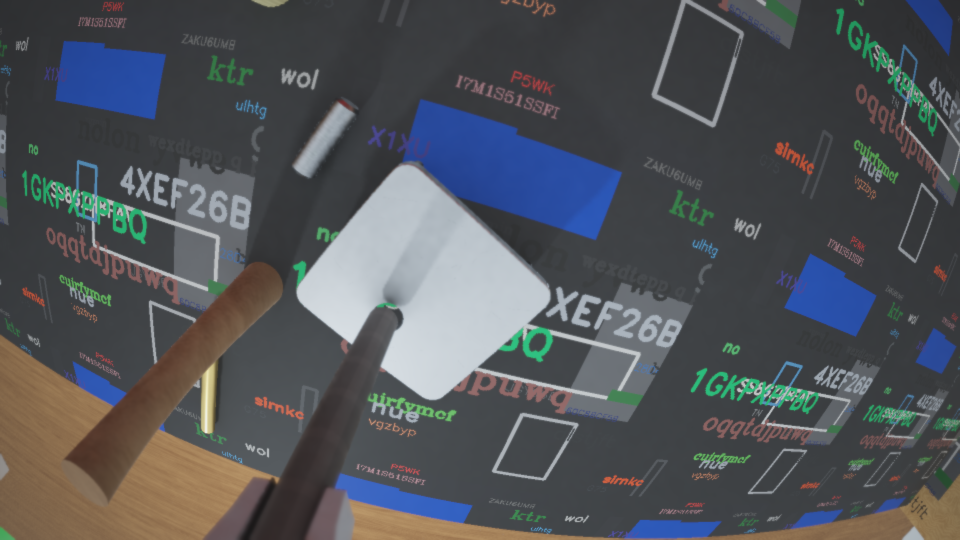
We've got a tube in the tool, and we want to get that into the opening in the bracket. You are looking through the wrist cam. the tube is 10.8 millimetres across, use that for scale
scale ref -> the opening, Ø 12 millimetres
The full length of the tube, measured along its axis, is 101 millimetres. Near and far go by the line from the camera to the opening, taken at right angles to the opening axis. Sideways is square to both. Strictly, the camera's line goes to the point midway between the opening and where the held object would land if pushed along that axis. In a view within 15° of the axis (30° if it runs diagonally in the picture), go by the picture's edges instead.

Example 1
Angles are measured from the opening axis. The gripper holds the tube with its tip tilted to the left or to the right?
The tip is tilted to the right.
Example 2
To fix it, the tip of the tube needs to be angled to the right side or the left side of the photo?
It needs to be angled to the left side.
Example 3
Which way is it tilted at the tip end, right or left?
right
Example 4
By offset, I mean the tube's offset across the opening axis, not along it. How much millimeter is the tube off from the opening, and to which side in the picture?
1.2 mm to the left
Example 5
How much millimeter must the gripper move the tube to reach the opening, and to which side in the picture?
1.2 mm to the right
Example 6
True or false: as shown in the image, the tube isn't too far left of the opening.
False
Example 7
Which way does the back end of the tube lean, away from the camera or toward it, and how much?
Toward the camera, 2.6 degrees.
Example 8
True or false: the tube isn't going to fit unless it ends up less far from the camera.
False
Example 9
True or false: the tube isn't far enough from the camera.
True
